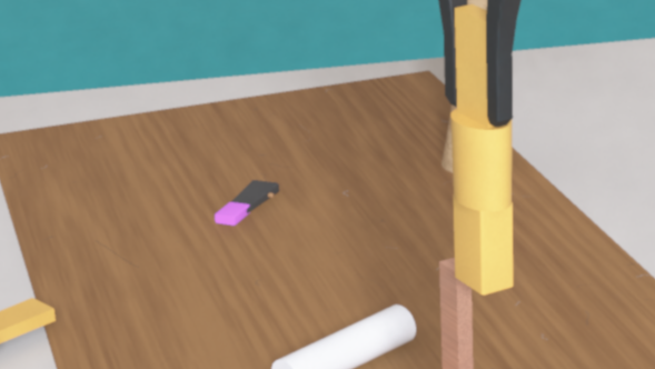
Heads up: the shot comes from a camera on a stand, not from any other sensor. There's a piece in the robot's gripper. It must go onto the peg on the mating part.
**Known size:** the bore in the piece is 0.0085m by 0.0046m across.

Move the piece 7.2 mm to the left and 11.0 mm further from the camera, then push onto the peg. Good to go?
Yes. It's already straight, so go ahead.
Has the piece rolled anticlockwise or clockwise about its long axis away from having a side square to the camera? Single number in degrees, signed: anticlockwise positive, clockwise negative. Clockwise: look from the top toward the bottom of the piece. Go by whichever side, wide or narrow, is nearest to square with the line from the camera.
+32
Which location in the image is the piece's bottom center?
(483, 282)
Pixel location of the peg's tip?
(455, 265)
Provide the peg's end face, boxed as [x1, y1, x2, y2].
[439, 257, 471, 272]
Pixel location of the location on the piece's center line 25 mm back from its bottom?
(482, 190)
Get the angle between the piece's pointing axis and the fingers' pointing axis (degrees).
0
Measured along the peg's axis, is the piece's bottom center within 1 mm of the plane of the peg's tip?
Yes
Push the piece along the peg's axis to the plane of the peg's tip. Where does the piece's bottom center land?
(483, 282)
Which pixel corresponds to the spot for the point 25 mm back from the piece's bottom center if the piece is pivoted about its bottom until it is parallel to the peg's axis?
(482, 190)
